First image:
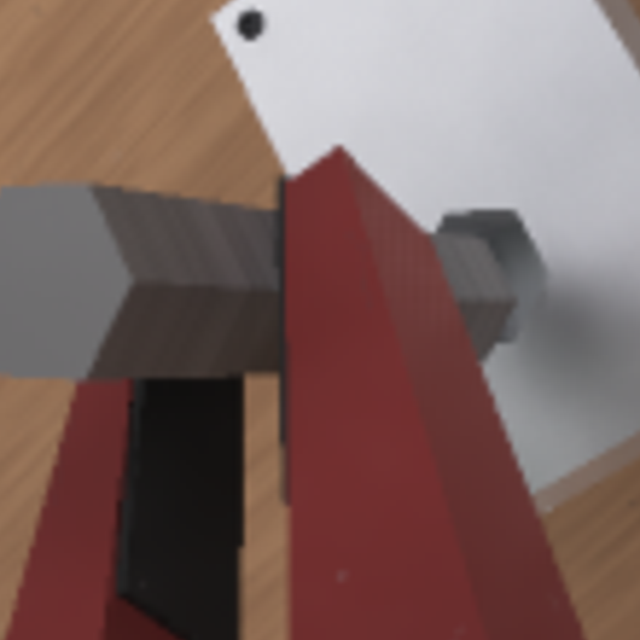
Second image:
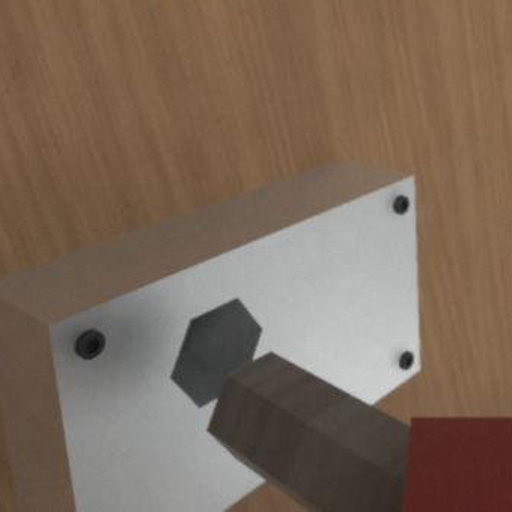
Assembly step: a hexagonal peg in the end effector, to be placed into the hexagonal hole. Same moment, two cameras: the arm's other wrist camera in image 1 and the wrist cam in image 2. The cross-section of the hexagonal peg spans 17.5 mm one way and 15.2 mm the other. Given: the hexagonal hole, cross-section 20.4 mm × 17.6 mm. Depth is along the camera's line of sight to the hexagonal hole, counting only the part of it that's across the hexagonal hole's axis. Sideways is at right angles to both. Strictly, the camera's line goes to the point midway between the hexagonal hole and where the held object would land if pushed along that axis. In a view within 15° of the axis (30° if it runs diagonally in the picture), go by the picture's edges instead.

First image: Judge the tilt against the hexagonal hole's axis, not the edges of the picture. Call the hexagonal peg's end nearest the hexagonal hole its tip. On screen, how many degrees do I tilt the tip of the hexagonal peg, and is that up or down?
2°, down

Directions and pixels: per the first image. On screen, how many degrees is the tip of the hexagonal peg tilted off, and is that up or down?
2°, up

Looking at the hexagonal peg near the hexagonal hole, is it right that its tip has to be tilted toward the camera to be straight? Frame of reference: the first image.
Yes

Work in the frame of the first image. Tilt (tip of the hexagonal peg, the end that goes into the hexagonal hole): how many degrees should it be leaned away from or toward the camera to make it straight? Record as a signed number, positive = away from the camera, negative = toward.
-2°

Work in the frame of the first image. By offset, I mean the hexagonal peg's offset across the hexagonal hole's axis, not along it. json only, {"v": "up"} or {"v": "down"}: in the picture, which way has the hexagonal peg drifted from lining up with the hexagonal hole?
{"v": "down"}

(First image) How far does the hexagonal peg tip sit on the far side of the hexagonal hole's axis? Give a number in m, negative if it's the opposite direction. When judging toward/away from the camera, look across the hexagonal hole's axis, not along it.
-0.0042

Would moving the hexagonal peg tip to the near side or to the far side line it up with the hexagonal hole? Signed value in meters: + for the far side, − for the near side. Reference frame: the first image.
0.0042
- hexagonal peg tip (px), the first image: [450, 302]
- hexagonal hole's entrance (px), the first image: [479, 276]
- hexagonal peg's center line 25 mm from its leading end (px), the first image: [356, 298]
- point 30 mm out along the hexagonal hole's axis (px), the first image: [372, 258]
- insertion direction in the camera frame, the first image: [0.55, 0.22, 0.81]
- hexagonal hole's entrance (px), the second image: [219, 352]
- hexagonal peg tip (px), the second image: [252, 403]
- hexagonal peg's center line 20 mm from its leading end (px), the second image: [334, 454]
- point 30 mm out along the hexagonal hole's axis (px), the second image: [335, 412]
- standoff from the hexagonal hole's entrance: 0.0164 m
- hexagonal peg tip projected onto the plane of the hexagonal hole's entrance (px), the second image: [193, 370]
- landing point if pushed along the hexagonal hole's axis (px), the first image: [503, 308]

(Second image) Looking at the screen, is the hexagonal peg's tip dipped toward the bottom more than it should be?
No

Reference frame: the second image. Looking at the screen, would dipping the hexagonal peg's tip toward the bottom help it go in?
Yes

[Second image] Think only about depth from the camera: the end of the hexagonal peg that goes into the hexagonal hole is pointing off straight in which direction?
Away from the camera

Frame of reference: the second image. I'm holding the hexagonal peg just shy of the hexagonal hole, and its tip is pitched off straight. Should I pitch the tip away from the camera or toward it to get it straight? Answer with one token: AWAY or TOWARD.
TOWARD
